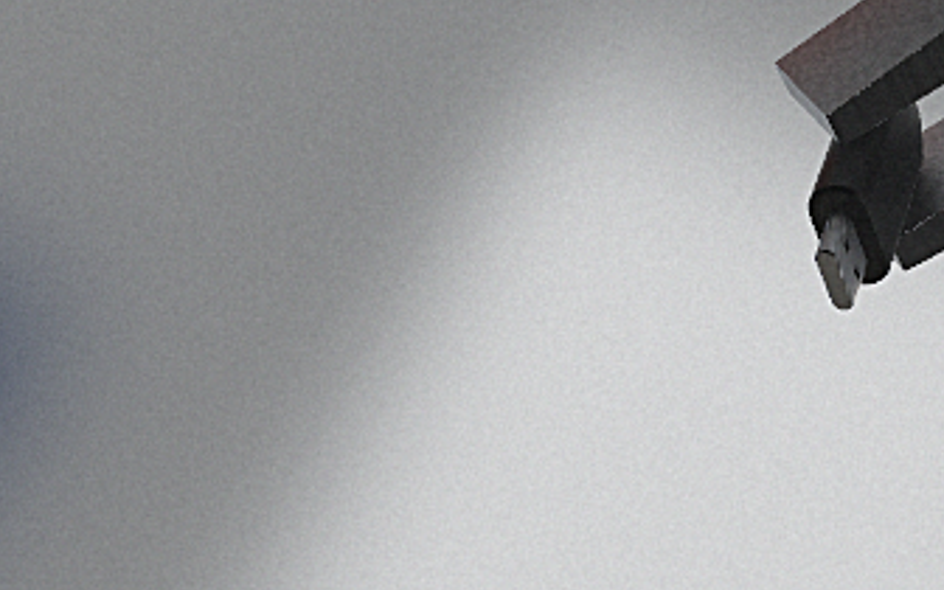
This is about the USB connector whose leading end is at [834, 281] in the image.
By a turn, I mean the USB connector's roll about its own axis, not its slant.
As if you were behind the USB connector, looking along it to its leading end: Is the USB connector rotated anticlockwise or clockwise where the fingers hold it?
anticlockwise
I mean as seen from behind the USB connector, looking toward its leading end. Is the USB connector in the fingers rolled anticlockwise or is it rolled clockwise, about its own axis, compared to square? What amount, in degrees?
anticlockwise, 6°
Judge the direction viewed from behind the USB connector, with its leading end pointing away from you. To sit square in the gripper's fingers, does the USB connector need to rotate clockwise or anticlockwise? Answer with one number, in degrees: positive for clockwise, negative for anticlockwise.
+6
